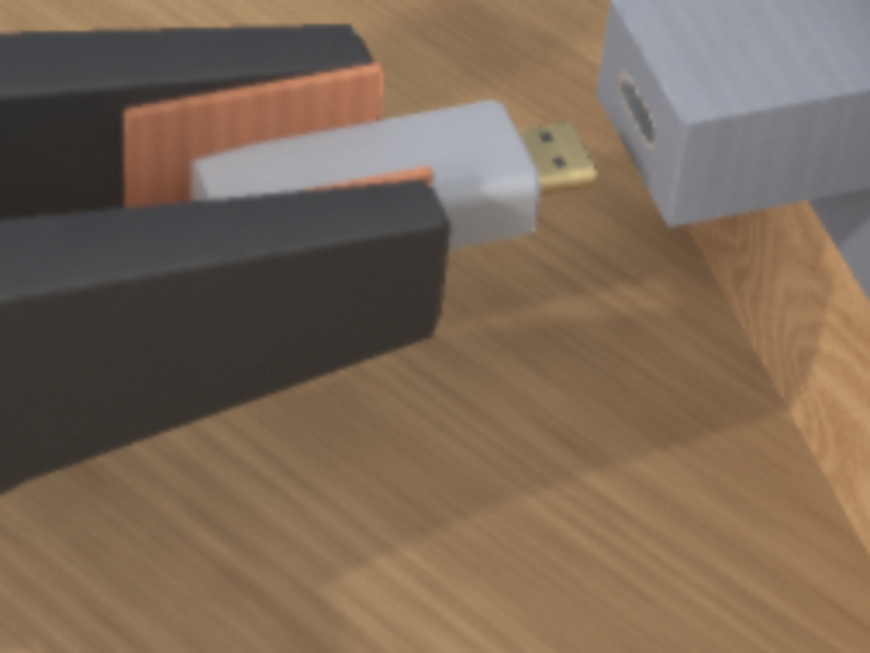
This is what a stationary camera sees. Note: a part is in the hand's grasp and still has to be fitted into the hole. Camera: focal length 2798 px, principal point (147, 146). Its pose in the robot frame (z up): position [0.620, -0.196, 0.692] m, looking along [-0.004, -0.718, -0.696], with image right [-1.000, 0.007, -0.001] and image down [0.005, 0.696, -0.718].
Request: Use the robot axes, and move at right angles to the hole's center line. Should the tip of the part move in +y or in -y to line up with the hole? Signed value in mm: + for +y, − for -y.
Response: -4.0

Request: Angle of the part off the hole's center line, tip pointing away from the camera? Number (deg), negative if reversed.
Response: 0

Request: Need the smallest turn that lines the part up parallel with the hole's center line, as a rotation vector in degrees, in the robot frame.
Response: [0, 0, 0]

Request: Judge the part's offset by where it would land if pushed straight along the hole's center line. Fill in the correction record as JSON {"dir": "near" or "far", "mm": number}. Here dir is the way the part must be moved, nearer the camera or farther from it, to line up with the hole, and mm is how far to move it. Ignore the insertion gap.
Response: {"dir": "far", "mm": 2.6}

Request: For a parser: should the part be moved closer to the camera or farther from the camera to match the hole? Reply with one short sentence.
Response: It should be moved farther from the camera.

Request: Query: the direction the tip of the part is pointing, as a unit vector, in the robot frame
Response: [-0.97, -0.25, 0.00]

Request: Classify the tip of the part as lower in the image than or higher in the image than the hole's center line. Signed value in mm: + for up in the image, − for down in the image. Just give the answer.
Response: -3.3

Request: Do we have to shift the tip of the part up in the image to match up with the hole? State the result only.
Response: yes

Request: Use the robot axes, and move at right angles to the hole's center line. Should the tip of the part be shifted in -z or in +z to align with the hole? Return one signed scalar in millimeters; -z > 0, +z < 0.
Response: -0.4

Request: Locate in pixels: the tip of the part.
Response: (583, 153)

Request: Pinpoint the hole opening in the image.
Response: (637, 109)

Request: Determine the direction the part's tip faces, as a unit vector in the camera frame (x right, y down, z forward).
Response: [0.97, -0.18, 0.18]

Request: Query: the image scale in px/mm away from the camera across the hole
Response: 3.5

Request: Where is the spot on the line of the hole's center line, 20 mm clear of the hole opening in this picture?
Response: (448, 144)

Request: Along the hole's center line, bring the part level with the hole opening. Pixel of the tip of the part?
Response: (652, 139)

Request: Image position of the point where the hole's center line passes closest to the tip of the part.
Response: (568, 122)
